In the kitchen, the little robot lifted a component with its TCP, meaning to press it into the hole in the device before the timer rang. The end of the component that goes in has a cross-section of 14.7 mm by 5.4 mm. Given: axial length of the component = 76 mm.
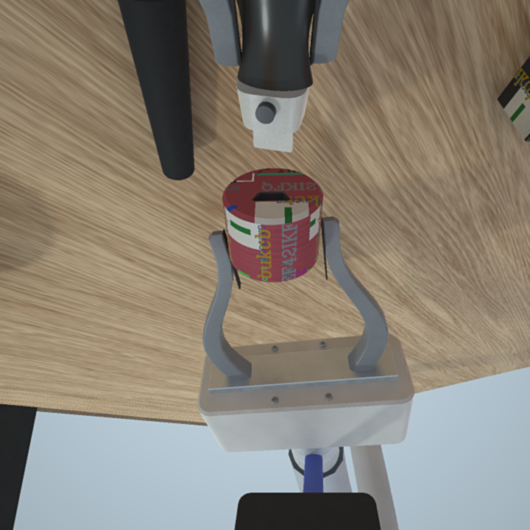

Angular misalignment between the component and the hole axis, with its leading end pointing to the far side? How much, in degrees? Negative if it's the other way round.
9

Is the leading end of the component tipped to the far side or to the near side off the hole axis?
far side

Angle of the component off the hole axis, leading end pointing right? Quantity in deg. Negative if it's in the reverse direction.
-1

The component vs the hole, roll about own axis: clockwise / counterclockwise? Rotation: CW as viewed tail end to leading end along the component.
clockwise

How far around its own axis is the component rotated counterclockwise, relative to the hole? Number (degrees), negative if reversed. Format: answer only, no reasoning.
-13

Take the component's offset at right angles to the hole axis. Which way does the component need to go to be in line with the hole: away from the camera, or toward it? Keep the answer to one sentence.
It needs to go away from the camera.
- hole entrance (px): (271,196)
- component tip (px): (274,145)
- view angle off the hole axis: 57°
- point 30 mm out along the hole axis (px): (269,125)
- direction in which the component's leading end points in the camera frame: [0.01, 0.62, 0.78]
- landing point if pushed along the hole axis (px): (275,198)
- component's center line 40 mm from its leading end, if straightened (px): (272,20)
